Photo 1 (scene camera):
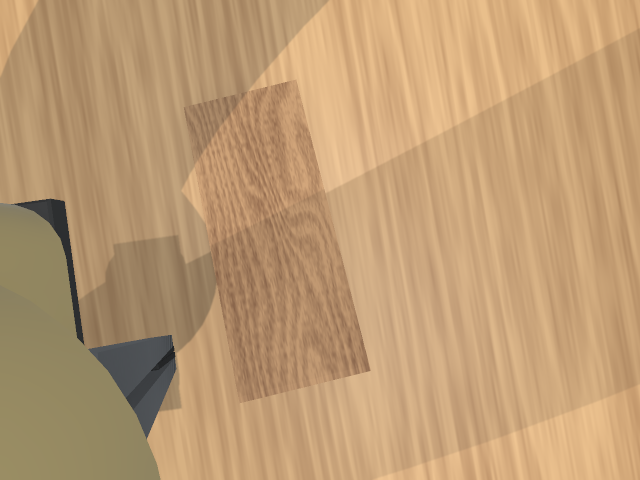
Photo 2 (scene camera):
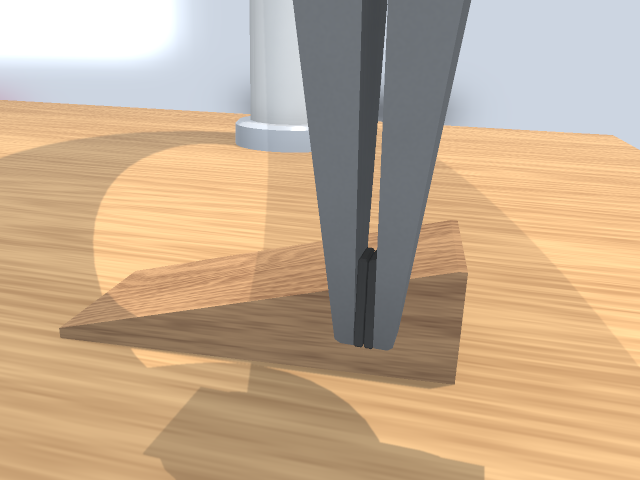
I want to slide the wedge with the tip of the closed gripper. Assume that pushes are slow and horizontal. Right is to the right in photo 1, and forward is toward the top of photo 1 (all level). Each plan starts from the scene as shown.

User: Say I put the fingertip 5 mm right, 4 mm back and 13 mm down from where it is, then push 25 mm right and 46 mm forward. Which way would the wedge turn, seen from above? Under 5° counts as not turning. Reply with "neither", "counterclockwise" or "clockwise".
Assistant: clockwise

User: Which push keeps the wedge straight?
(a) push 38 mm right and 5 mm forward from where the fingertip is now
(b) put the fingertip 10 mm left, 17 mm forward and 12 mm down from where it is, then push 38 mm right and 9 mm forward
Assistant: (b)

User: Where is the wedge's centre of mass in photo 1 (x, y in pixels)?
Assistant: (281, 268)
